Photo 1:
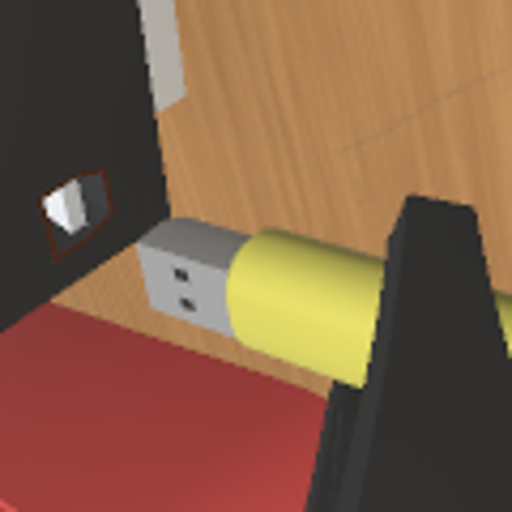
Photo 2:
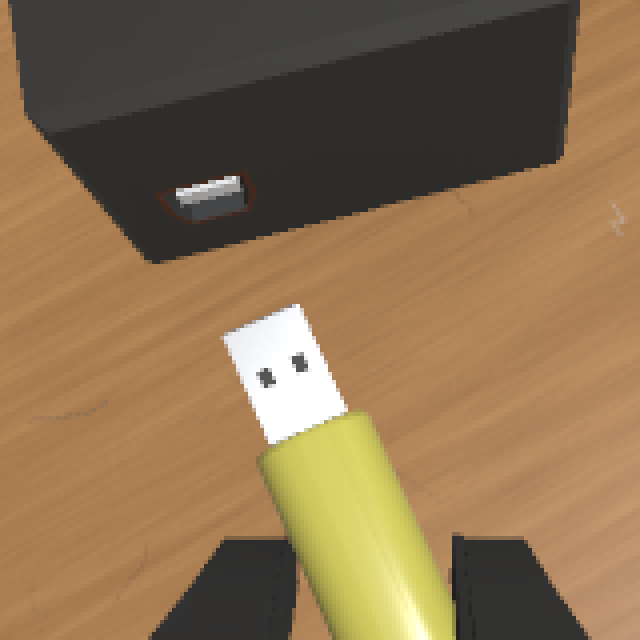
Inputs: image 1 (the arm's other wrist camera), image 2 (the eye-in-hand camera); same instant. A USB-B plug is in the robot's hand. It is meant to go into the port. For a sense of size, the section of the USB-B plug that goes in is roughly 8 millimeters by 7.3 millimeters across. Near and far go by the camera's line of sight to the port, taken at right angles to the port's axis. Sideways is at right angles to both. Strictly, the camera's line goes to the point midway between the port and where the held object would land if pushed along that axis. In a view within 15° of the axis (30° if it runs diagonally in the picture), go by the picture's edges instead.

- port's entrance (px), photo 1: (78, 210)
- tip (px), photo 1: (165, 256)
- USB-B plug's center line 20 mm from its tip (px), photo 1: (326, 308)
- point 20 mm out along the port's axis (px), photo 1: (201, 300)
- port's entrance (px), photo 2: (210, 200)
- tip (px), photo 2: (262, 325)
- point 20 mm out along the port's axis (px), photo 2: (246, 379)
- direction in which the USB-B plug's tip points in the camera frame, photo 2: [-0.41, -0.90, 0.13]
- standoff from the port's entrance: 14.8 mm
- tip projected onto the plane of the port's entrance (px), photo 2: (235, 194)
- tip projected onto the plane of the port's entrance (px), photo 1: (75, 191)

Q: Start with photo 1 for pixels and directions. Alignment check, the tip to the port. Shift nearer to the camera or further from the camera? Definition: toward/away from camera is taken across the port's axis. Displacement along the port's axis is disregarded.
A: further

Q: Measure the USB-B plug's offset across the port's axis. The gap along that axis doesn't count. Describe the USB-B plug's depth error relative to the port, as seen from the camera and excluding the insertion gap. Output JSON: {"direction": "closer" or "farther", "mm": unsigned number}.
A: {"direction": "closer", "mm": 2.2}

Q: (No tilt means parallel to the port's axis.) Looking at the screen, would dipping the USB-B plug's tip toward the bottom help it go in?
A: No

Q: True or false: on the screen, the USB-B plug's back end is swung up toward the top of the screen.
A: True
